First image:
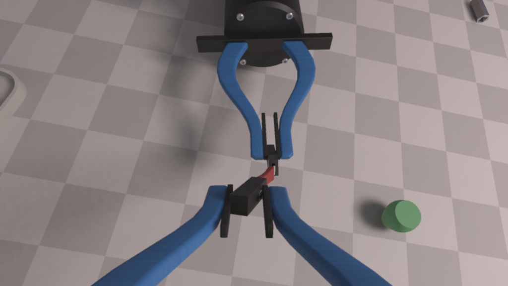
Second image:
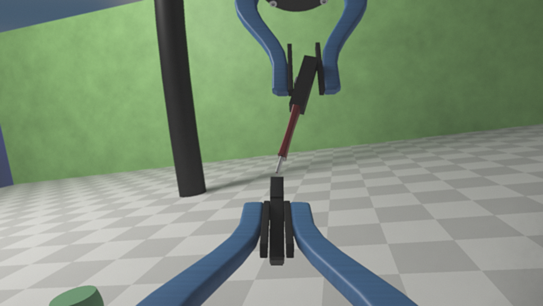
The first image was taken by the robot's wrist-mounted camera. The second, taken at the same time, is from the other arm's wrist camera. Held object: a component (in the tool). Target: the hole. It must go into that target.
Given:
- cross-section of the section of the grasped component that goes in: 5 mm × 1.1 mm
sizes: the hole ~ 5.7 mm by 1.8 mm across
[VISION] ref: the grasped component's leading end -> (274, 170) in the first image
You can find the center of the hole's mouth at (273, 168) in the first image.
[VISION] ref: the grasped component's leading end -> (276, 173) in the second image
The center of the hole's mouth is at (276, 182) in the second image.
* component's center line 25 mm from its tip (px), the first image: (262, 181)
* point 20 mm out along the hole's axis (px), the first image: (276, 182)
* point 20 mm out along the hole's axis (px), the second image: (276, 140)
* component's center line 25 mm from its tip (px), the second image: (292, 122)
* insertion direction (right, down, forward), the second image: [0.00, 0.84, -0.54]
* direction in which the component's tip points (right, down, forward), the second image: [-0.28, 0.88, -0.39]
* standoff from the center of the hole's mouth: 3.7 mm
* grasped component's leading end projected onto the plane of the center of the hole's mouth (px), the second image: (276, 182)
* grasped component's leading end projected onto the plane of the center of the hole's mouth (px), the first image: (273, 167)
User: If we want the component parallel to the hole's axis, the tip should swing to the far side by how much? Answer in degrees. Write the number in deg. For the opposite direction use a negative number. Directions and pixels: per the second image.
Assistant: -9
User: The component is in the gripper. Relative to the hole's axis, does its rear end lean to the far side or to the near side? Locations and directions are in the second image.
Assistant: near side
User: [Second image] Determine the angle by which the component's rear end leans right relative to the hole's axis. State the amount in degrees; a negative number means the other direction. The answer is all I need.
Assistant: 16
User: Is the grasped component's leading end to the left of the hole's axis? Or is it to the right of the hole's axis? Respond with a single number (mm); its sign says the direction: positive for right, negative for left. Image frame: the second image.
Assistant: 0.0
